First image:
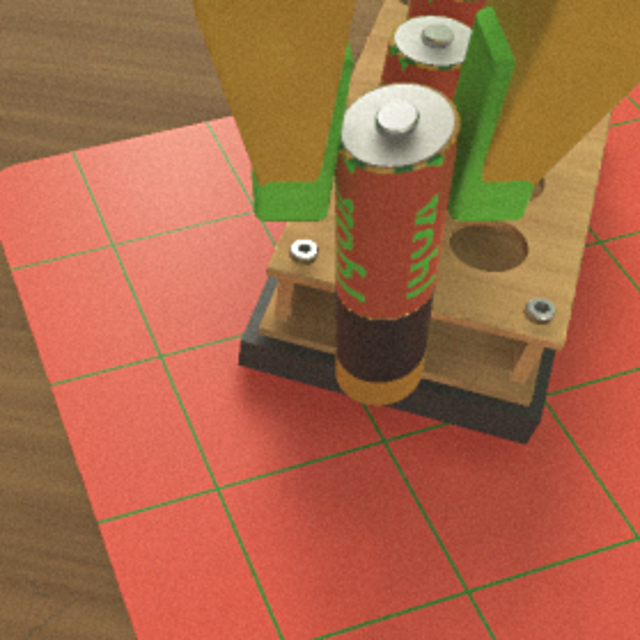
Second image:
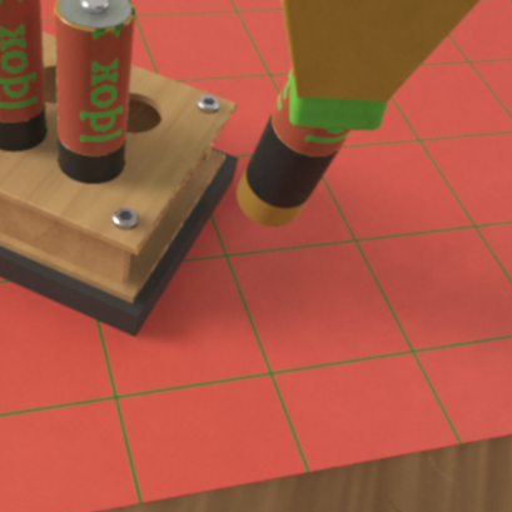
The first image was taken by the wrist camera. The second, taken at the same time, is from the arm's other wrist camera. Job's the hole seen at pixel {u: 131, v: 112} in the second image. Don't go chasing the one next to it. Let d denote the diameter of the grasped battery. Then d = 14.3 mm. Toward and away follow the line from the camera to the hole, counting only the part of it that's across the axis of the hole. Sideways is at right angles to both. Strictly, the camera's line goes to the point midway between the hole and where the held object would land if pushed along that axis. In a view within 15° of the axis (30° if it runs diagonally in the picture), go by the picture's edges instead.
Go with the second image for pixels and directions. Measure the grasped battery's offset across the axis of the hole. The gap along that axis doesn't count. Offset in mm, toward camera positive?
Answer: 22.7 mm
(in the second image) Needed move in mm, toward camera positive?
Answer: -22.7 mm
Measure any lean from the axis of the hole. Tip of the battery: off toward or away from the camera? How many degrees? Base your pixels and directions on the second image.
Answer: Away, 10°
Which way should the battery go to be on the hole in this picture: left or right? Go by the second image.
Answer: left
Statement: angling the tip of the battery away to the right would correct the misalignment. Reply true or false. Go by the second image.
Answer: true
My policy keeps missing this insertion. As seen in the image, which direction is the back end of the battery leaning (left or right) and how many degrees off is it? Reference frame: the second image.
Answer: Right, 6 degrees
